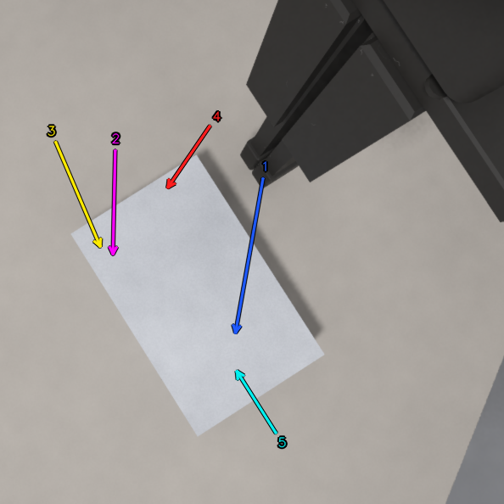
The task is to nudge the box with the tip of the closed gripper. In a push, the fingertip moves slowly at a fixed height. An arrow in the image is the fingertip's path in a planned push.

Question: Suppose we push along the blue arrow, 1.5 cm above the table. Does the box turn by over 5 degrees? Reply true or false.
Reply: true
